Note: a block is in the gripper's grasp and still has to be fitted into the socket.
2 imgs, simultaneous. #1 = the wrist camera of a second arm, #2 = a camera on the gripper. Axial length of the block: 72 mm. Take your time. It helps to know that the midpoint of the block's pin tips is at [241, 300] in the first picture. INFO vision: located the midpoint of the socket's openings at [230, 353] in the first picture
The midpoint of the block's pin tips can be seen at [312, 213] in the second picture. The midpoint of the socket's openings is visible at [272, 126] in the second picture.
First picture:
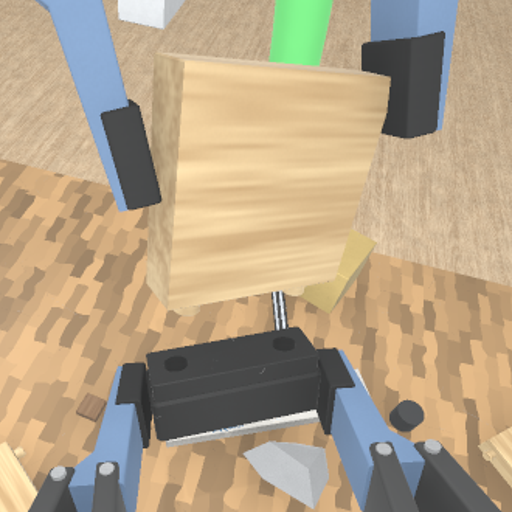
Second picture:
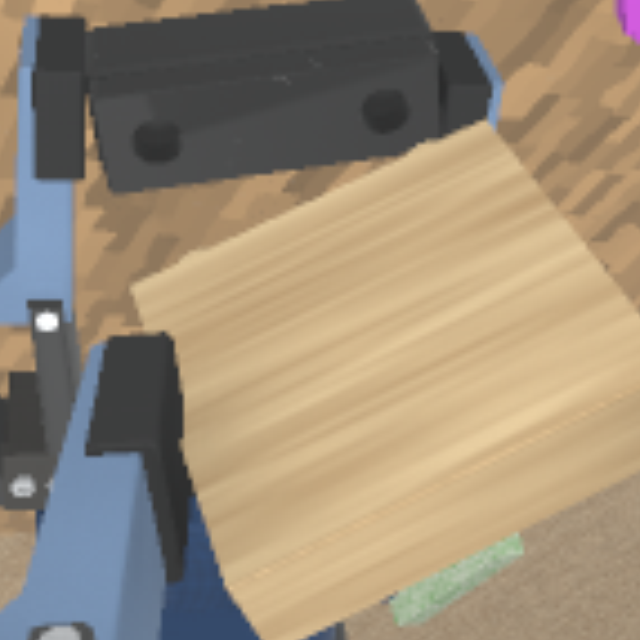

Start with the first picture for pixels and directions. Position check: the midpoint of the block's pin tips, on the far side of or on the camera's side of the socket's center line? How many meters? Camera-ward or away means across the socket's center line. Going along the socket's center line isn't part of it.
0.0028 m to the camera's side

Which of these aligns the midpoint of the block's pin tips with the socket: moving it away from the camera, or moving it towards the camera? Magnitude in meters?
0.0028 m away

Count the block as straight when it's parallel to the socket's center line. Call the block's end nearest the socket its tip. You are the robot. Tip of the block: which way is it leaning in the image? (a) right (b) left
b

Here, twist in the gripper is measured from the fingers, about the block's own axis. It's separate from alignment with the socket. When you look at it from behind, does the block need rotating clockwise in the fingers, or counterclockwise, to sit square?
clockwise

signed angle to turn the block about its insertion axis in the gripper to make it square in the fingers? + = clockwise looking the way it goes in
+14°

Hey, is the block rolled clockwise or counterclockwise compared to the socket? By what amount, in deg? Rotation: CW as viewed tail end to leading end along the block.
15° counterclockwise

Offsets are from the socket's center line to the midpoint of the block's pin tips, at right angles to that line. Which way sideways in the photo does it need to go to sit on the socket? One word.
left
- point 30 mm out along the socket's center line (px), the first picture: [228, 286]
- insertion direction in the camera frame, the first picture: [0.07, 0.83, 0.56]
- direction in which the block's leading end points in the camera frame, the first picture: [-0.10, 0.81, 0.58]
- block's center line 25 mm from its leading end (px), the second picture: [358, 299]
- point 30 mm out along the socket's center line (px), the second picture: [292, 211]
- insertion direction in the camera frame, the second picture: [-0.17, -0.55, 0.82]
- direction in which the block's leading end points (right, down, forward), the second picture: [-0.33, -0.57, 0.76]
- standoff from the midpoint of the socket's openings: 0.0257 m
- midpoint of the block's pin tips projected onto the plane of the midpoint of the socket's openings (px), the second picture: [294, 141]
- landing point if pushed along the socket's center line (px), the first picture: [243, 357]

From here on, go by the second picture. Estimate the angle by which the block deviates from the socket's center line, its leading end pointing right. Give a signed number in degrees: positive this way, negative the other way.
-9

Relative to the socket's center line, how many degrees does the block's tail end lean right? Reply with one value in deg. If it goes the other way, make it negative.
9
